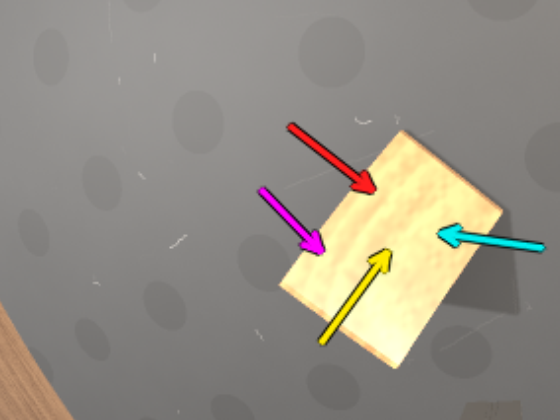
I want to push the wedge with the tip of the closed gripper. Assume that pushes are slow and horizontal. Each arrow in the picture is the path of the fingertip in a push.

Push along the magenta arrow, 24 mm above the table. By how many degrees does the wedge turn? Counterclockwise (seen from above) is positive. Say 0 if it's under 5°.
14
